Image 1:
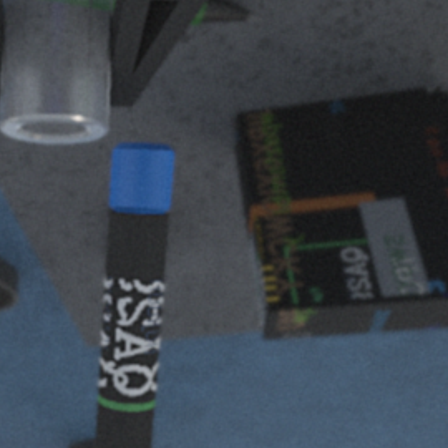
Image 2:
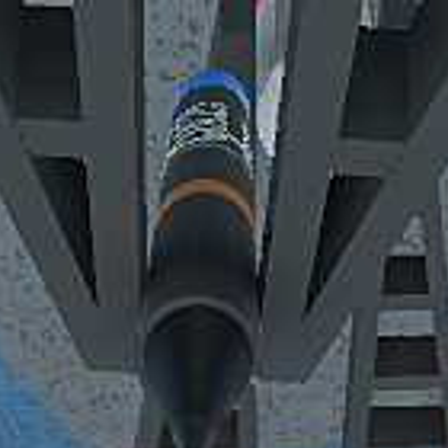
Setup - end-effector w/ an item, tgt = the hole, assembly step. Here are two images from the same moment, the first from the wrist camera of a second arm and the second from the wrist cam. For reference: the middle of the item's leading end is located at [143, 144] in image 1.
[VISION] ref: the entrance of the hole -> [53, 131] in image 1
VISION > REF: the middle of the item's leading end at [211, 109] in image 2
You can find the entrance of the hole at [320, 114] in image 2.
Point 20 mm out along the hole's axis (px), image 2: [326, 184]

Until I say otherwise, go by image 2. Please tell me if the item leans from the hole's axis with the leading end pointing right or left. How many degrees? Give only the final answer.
1° left

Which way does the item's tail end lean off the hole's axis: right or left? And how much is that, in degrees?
1° right
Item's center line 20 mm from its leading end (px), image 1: [134, 273]

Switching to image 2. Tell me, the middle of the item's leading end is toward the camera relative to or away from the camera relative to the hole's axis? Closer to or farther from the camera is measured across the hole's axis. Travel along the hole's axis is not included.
Toward

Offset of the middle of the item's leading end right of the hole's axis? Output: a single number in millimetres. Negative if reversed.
-13.7
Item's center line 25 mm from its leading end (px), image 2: [208, 156]

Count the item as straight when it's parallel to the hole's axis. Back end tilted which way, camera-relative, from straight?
Toward the camera.

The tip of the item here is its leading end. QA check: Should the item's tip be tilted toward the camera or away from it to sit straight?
The tip should be tilted 10° toward the camera.
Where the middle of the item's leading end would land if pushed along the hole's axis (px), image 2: [211, 105]
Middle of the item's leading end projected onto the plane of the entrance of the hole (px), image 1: [144, 137]

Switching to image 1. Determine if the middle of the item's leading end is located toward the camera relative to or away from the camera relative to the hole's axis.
Away

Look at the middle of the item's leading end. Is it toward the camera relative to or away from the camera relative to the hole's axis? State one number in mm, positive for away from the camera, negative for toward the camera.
2.5
